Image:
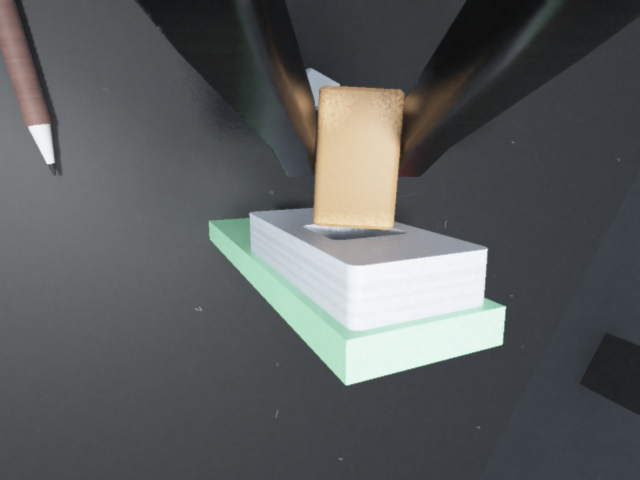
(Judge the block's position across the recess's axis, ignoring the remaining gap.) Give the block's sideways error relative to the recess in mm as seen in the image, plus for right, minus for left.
-0.7 mm
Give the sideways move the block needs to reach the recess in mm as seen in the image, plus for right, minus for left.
+0.7 mm
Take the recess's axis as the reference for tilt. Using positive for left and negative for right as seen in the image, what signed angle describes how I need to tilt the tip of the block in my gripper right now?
-3.0°
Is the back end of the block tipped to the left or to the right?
right
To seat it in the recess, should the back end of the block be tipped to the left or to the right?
left
